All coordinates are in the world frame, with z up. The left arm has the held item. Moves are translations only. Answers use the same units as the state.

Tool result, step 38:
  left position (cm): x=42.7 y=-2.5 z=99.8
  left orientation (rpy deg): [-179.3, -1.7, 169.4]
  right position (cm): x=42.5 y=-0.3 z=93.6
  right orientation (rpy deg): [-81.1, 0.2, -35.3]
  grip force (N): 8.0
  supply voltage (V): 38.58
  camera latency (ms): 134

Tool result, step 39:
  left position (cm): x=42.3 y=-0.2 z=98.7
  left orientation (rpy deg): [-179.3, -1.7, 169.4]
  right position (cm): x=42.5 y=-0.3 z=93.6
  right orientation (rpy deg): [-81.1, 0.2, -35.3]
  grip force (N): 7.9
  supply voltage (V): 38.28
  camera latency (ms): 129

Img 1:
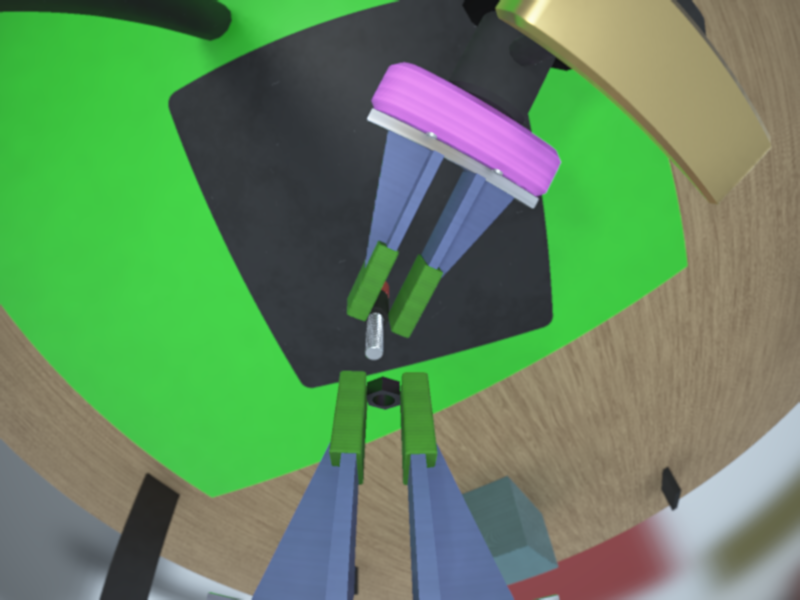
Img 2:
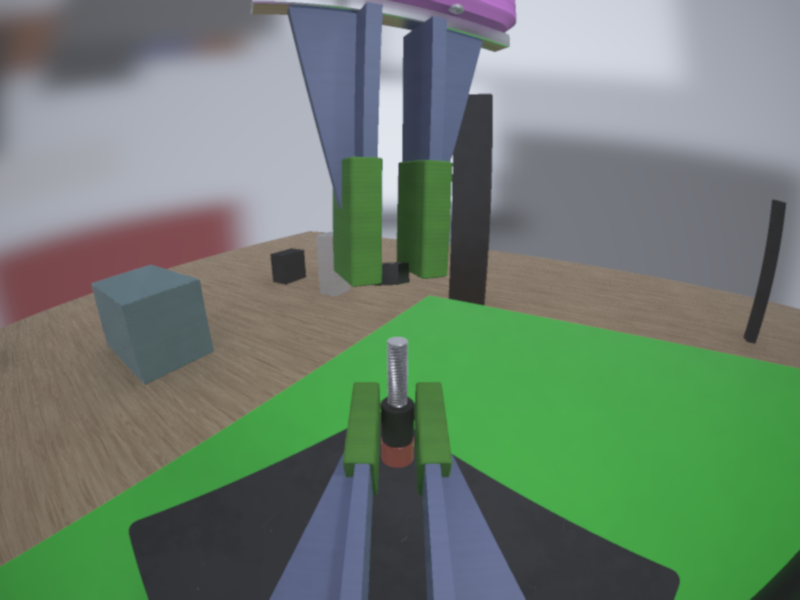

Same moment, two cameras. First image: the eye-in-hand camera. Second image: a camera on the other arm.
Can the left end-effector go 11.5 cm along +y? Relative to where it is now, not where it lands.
x=0.0 y=11.5 z=0.0
